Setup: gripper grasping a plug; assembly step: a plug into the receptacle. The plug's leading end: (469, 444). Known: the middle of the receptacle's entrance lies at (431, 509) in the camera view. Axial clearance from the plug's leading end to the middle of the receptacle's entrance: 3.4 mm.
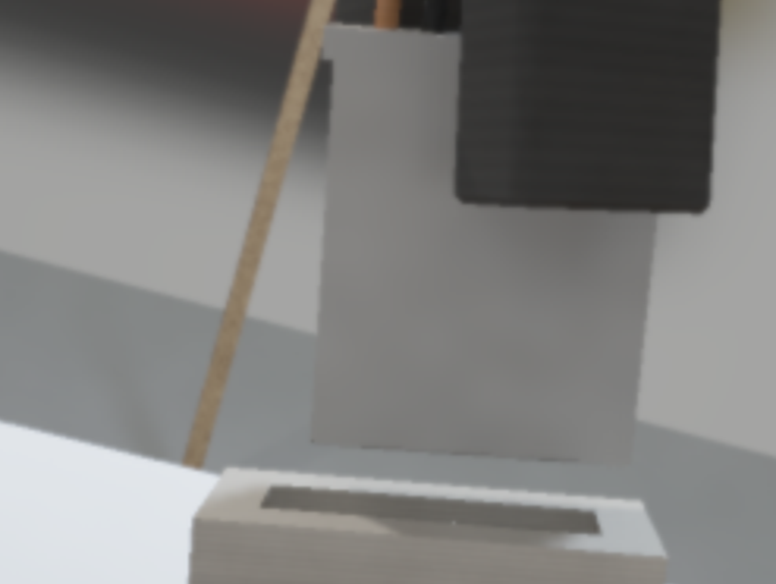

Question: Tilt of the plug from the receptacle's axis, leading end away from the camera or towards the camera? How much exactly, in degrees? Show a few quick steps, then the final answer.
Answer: Leading end at (469, 444)
10 mm back along its center line: (481, 299)
If it were straight, that would be at (481, 296)
The difference has a component of 1.7 px towards the camera
At about 1.73 px/mm, that's 1.7 / 1.73 = 1.0 mm
Its rear end leans asin(1.0 / 10) = 6° that way, so its leading end points away from the camera
Final answer: Away, 6°
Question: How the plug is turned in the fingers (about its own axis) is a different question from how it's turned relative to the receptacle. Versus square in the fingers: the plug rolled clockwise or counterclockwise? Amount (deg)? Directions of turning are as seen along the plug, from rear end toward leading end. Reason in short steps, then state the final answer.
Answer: Across its leading end, its midline runs from (313, 433) to (624, 455)
Square in the fingers, that would run from (323, 455) to (602, 433)
So it's rolled about 25° clockwise
Final answer: Clockwise, 25°
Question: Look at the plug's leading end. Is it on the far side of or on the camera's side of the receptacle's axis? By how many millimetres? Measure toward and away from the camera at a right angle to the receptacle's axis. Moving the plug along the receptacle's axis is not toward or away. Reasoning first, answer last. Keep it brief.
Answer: Leading end at (469, 444), receptacle at (431, 509)
Gap along the axis ≈ 3.4 mm
Pushed straight in, it lands at (465, 494)
Its miss has a component of 17.8 px away from the camera
Scale that way ≈ 3.86 px/mm
Offset = 17.8 / 3.86 = 4.6 mm
Final answer: Far side, 4.6 mm
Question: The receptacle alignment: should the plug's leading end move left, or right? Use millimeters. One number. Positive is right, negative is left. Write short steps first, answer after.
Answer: Leading end at (469, 444), receptacle at (431, 509)
Gap along the axis ≈ 3.4 mm
Pushed straight in, it lands at (465, 494)
Its miss has a component of 32.0 px right
Scale that way ≈ 15.2 px/mm
Offset = 32.0 / 15.2 = 2.1 mm
Final answer: -2.1
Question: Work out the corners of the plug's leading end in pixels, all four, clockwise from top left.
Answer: (316, 420), (619, 442), (630, 468), (309, 446)
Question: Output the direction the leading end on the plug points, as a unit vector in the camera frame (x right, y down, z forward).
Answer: [-0.08, 0.98, 0.20]
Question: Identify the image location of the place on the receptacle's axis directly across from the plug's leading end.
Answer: (436, 456)
